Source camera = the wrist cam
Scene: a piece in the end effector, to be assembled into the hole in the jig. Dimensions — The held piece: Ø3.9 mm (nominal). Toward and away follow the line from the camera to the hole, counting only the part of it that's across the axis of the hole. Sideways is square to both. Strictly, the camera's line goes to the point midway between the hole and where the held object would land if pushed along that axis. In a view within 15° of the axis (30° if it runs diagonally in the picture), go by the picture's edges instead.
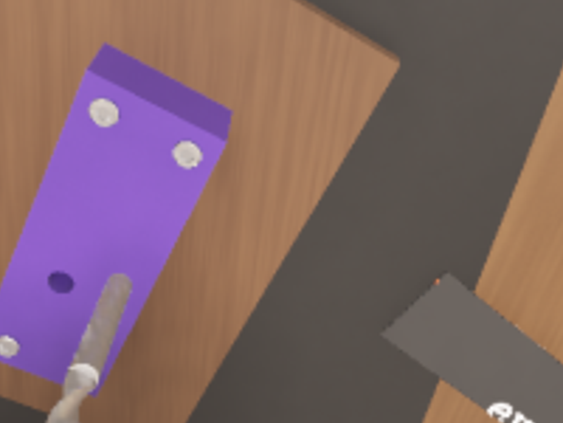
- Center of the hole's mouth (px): (60, 282)
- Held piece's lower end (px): (120, 283)
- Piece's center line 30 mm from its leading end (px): (79, 384)
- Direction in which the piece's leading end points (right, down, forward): [-0.09, -0.50, 0.86]
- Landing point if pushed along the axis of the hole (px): (156, 177)

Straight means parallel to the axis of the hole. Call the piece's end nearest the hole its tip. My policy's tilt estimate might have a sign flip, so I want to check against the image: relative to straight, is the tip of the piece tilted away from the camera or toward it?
The tip is tilted away from the camera.

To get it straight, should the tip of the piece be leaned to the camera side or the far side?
Lean it 6.0° to the camera side.

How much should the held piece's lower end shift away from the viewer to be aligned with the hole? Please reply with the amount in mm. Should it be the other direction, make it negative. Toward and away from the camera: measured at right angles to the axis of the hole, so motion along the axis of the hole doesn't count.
31.1

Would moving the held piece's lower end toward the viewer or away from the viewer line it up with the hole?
Away
